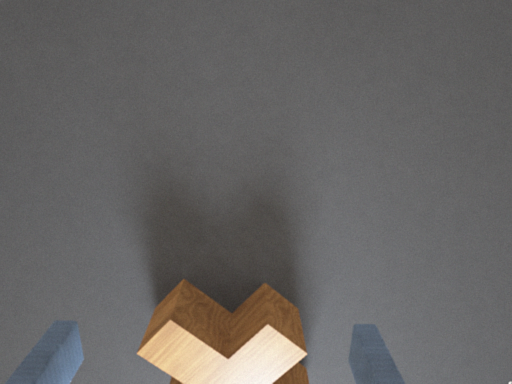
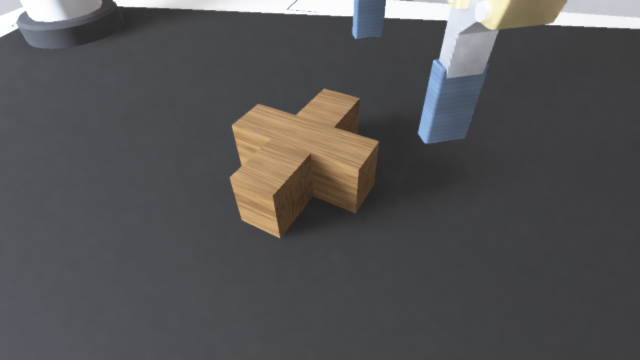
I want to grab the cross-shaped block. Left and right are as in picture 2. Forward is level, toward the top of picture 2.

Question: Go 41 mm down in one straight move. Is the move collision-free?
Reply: Yes.
